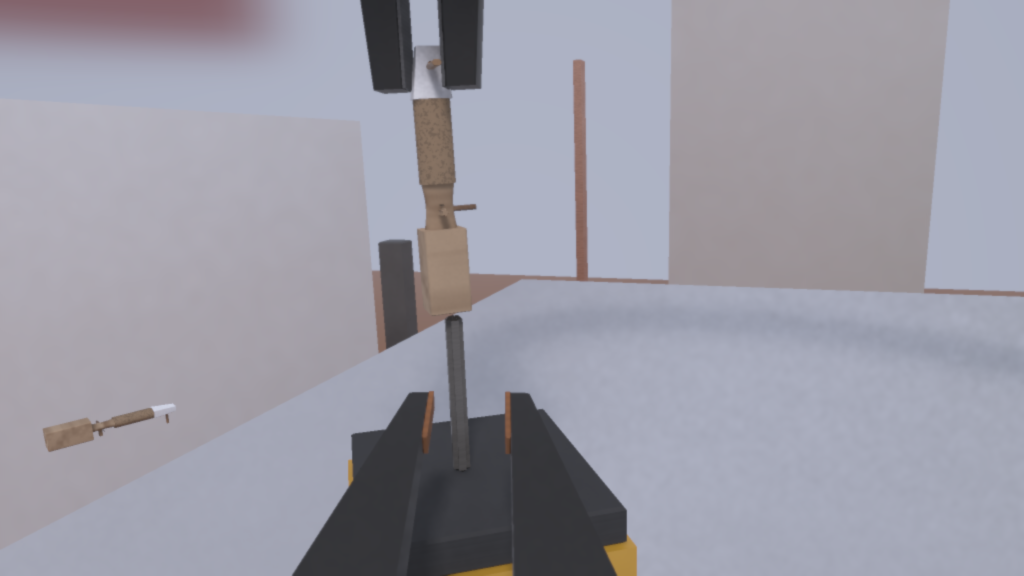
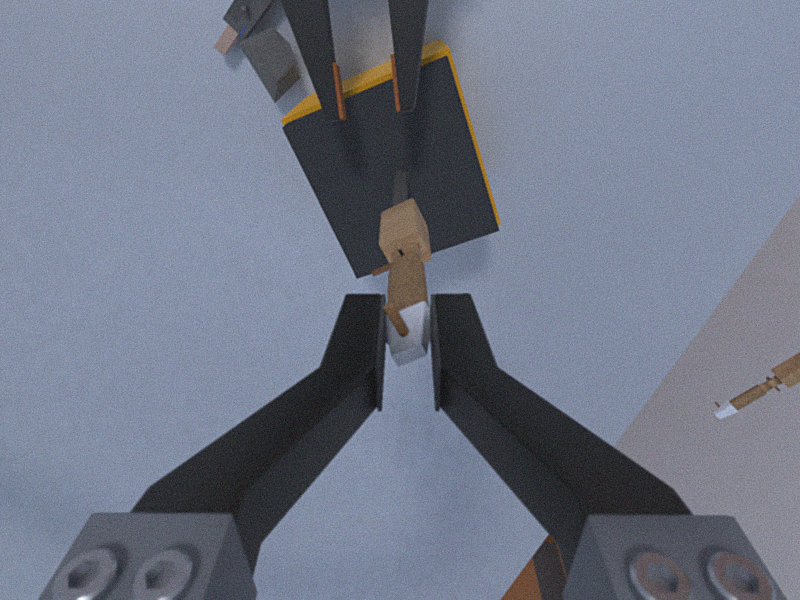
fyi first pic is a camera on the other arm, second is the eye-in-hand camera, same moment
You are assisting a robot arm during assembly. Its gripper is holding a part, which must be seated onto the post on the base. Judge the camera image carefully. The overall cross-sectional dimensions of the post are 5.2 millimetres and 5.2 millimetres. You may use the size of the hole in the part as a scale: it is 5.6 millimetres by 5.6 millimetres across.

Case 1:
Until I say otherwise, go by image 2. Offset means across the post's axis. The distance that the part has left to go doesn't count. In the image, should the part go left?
Yes

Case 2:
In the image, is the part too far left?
No

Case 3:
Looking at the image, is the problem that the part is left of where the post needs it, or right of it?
It's right of it.

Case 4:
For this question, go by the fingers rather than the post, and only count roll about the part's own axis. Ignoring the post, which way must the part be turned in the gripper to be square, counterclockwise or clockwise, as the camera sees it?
It must be turned clockwise in the gripper.

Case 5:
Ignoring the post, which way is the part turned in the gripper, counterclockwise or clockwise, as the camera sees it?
It's turned counterclockwise in the gripper.

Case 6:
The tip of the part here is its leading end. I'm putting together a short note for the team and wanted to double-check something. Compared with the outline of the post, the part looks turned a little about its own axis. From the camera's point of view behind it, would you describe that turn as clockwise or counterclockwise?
Counterclockwise
